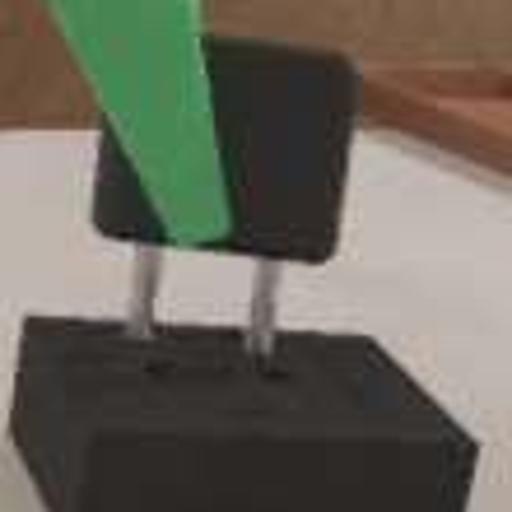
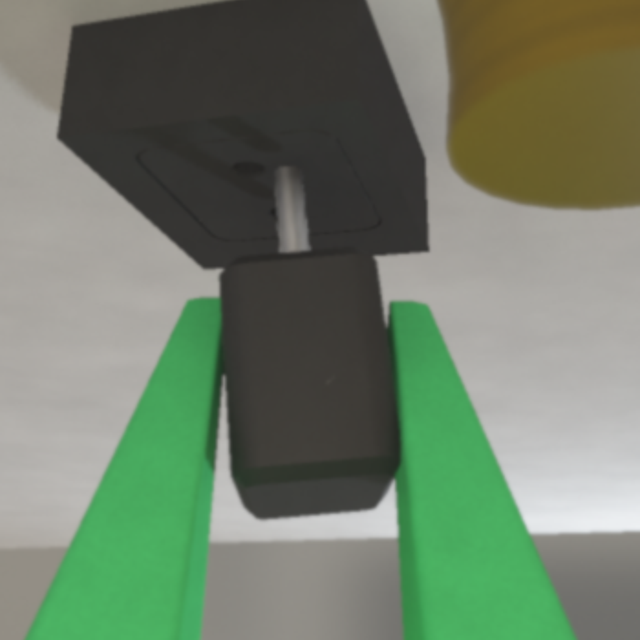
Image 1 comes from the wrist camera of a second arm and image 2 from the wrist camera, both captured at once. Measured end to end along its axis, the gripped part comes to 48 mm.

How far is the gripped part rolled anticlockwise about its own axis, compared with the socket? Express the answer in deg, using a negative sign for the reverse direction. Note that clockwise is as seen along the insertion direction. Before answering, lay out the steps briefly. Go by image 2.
Across its tip, its midline runs from [275, 197] to [300, 195]
Matched to the socket, that would run from [276, 198] to [300, 193]
So it's rolled about 16° clockwise
So: -16

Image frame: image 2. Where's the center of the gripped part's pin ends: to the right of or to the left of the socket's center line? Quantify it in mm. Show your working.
Tip at [288, 196], socket at [266, 192]
Gap along the axis ≈ 2.4 mm
Pushed straight in, it lands at [288, 183]
Its miss has a component of 21.6 px to the right
Scale that way ≈ 5.93 px/mm
Offset = 21.6 / 5.93 = 3.6 mm
So: right, 3.6 mm

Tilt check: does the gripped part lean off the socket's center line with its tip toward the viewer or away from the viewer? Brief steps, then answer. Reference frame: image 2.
Tip at [288, 196]
30 mm back along its center line: [305, 373]
If it were straight, that would be at [283, 375]
The difference has a component of 1.8 px toward the viewer
At about 1.54 px/mm, that's 1.8 / 1.54 = 1.2 mm
Its rear end leans asin(1.2 / 30) = 2° that way, so its tip points away from the viewer
So: away

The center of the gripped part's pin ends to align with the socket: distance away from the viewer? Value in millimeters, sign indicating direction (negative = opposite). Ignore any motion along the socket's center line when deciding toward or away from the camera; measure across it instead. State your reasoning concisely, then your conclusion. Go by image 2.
Image 2: tip at [288, 196], socket at [266, 192]
Image 1: tip at [197, 347], socket at [220, 372]
Let g be the gap along the axis, d the offset away from image 2's camera, and s the offset to the right in image 2
s ≈ 3.6 mm
In image 2 it looks 0.4 mm out along the axis: 0.91 g + 0.41 d - 0.01 s = 0.4
In image 1 it looks -4.3 mm across the axis (right is positive): 1.0 d - 0.04 s = -4.3
Solving: g = 2.4 mm, d = -4.2 mm
So: 4.2

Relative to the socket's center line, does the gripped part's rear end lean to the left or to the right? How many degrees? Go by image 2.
right, 6 deg

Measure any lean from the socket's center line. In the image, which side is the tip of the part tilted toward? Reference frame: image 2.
Left
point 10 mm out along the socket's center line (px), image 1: [231, 313]
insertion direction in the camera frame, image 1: [-0.18, 0.93, 0.33]
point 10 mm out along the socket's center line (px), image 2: [264, 247]
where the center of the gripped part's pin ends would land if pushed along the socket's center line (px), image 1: [195, 361]
